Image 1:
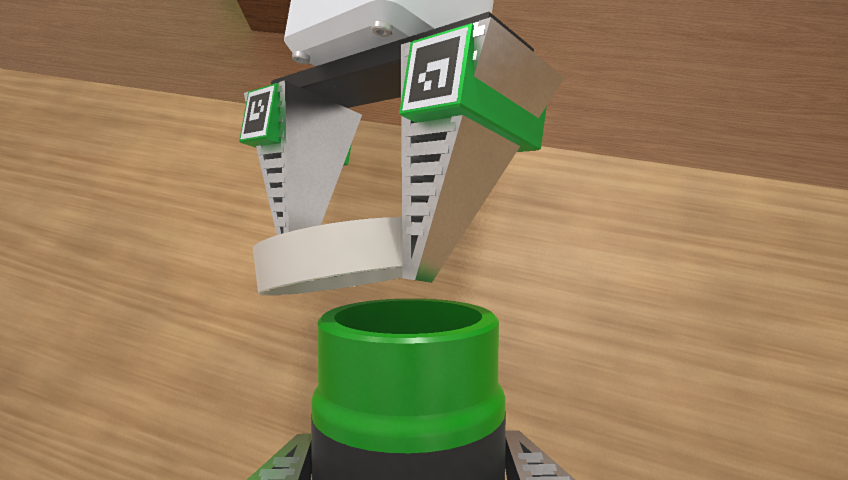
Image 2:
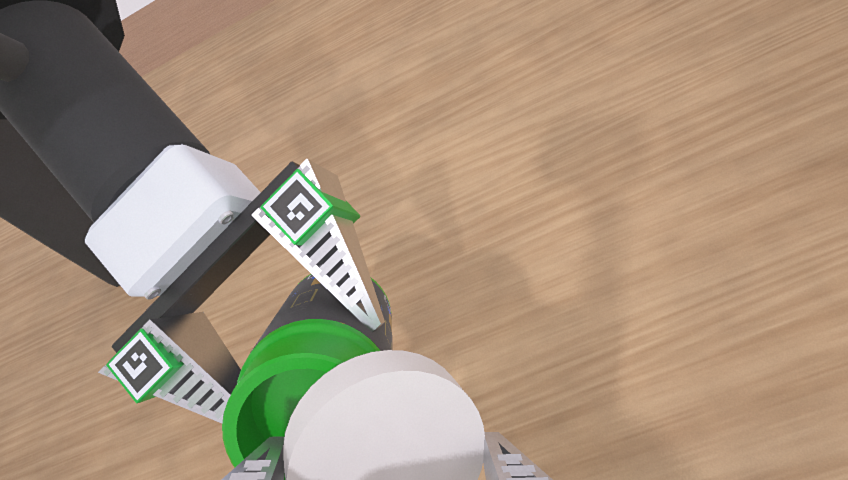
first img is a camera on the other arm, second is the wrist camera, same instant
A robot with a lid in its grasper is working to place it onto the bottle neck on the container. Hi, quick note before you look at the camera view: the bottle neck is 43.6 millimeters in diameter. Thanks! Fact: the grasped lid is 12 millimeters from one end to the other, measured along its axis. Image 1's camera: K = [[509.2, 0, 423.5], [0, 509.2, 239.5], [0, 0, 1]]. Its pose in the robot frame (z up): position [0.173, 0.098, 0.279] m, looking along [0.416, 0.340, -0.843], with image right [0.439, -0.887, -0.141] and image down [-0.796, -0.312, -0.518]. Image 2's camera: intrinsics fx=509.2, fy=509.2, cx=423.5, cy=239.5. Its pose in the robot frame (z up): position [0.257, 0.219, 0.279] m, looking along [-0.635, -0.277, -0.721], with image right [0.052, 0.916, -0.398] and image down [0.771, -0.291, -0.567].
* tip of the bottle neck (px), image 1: [408, 314]
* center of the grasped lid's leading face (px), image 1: [351, 281]
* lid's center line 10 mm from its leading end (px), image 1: [346, 244]
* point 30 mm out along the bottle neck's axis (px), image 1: [408, 191]
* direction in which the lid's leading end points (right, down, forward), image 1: [0.16, 0.98, -0.13]
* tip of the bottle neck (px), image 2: [305, 432]
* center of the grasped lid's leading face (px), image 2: [380, 437]
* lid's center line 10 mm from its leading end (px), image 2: [390, 461]
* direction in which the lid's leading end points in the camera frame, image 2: [-0.32, -0.20, 0.92]
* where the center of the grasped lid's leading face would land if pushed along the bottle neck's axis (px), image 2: [380, 424]
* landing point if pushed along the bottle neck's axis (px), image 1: [352, 304]
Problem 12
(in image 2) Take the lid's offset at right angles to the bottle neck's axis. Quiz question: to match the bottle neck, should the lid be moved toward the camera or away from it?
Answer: Away from it
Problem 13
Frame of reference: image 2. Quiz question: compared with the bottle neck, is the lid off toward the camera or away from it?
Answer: Toward it
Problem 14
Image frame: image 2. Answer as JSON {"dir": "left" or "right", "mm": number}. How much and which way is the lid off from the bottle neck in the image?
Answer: {"dir": "right", "mm": 19.3}
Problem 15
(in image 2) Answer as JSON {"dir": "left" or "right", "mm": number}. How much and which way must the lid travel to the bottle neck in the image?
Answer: {"dir": "left", "mm": 19.3}
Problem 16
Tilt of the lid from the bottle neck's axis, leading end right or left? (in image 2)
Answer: left
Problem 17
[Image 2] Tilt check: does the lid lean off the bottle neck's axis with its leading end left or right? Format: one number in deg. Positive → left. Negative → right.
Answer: 15
